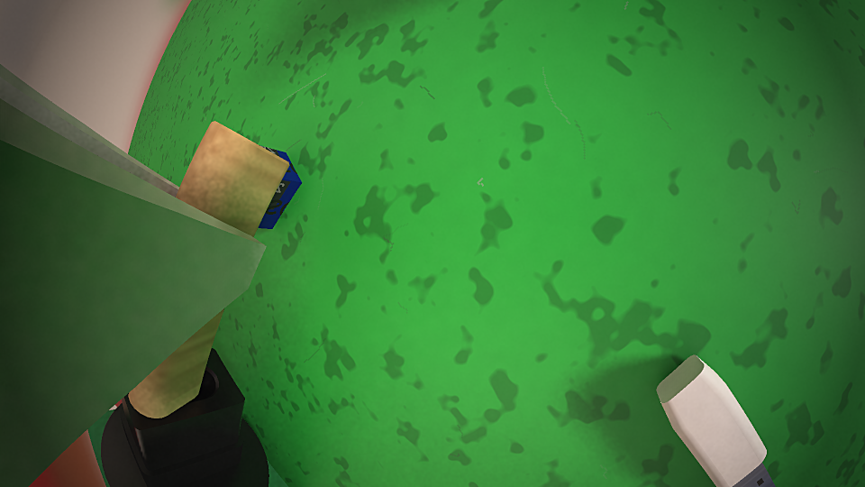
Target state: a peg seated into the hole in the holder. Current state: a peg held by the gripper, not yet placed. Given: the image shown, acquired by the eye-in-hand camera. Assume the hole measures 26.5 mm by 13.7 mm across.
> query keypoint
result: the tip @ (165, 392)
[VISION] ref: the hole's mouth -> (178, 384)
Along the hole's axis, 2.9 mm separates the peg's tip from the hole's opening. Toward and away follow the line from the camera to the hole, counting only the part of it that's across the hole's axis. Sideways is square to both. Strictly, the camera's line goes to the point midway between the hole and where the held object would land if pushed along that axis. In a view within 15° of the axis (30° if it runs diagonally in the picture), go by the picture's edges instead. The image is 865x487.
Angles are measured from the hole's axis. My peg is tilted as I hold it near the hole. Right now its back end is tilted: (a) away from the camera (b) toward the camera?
a
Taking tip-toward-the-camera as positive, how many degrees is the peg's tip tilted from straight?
8 degrees
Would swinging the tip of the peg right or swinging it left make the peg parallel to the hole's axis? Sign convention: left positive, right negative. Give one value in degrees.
-10
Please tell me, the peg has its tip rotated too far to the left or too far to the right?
Too far to the left.
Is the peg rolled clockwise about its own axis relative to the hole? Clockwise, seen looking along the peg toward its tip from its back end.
no
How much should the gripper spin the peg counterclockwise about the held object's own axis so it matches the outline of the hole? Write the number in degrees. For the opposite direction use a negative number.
-26
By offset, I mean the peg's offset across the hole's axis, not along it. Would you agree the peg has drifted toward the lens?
Yes
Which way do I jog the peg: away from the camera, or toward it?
away
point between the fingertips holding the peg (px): (225, 243)
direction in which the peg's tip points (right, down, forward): [-0.49, 0.87, 0.00]
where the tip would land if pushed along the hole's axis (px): (165, 398)
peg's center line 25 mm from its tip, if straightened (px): (164, 328)
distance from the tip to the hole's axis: 0.8 cm
